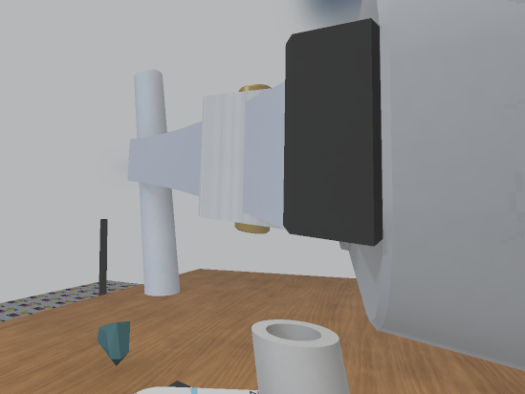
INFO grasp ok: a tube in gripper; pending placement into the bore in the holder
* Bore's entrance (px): (292, 331)
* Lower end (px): (162, 291)
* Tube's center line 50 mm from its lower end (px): (151, 129)
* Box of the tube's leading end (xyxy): [144, 288, 179, 296]
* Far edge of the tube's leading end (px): (165, 288)
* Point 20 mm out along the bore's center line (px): (278, 234)
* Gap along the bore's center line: 4.6 mm
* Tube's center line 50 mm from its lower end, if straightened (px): (156, 129)
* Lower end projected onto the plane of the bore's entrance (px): (162, 309)
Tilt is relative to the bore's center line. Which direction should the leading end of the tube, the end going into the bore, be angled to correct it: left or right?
left
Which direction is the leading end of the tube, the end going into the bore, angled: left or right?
right
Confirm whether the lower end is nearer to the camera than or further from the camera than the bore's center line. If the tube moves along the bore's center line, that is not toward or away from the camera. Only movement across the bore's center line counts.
Further
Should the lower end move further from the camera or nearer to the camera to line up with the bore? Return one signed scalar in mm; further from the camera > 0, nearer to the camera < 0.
-13.6
